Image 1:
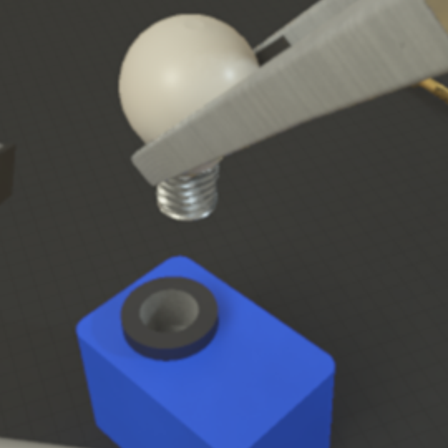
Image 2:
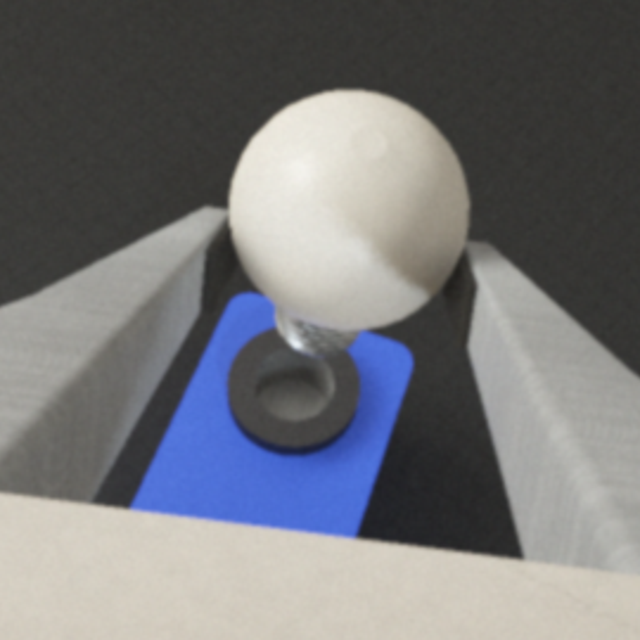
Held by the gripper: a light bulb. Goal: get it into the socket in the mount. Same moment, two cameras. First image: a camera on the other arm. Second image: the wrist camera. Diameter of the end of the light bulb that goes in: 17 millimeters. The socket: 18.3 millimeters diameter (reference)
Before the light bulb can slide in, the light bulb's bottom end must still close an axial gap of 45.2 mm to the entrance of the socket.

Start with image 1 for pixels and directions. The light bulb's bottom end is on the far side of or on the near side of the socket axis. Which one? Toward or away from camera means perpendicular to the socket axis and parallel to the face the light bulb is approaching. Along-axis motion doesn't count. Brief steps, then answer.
Image 1: bottom at (186, 202), socket at (169, 310)
Image 2: bottom at (319, 317), socket at (294, 383)
Let g be the gap along the axis, d the offset away from image 1's camera, and s the offset to the right in image 1
s ≈ 8.2 mm
In image 1 it looks 29.4 mm out along the axis: 0.68 g + 0.73 d - 0.02 s = 29.4
In image 2 it looks 3.4 mm across the axis (right is positive): 0.81 d + 0.59 s = 3.4
Solving: g = 45.4 mm, d = -1.8 mm
Answer: Near side

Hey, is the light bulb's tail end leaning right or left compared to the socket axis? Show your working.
Bottom at (186, 202)
50 mm back along its center line: (192, 46)
If it were straight, that would be at (173, 47)
The difference has a component of 18.7 px right
At about 4.08 px/mm, that's 18.7 / 4.08 = 4.6 mm
Its tail end leans asin(4.6 / 50) = 5° that way, so its bottom points left
Answer: Right
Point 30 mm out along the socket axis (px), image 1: (161, 240)
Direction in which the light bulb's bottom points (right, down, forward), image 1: [-0.06, 0.76, 0.64]
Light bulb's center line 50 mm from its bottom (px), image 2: (361, 168)
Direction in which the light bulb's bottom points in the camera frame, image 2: [-0.14, 0.47, 0.87]
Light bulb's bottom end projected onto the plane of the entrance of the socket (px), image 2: (305, 415)
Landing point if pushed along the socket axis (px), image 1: (195, 312)

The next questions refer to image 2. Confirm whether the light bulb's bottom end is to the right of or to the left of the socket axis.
Right

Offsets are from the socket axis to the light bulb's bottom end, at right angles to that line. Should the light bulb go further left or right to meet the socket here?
left
